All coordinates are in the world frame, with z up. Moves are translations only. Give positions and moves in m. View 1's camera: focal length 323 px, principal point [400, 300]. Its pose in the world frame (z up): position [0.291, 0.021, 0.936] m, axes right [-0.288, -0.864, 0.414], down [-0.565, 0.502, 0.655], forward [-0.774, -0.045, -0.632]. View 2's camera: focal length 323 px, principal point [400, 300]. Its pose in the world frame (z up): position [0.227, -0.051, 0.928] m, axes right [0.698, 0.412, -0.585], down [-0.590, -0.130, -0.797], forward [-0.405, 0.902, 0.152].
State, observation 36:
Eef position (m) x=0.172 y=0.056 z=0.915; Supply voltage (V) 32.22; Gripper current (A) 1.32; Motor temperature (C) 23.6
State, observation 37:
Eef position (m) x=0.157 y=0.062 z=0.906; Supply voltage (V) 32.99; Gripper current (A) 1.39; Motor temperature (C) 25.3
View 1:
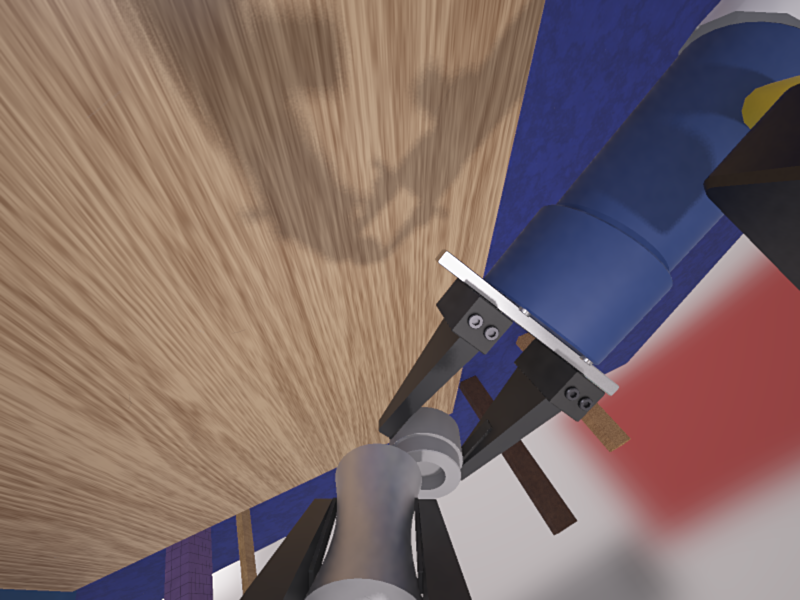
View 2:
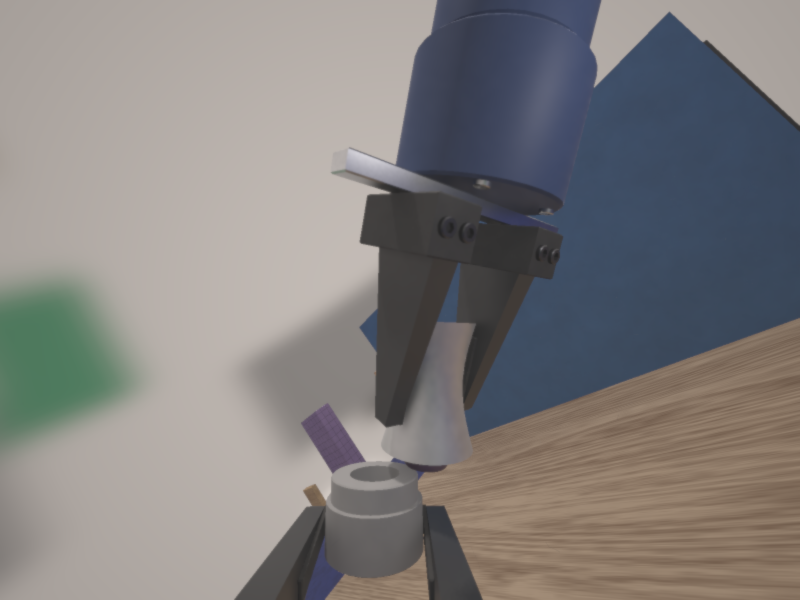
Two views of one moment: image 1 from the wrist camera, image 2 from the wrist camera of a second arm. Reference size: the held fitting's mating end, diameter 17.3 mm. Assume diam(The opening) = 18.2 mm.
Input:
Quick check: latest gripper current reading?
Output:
1.39 A
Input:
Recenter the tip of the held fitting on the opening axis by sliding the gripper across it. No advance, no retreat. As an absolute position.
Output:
x=0.147 y=0.048 z=0.917
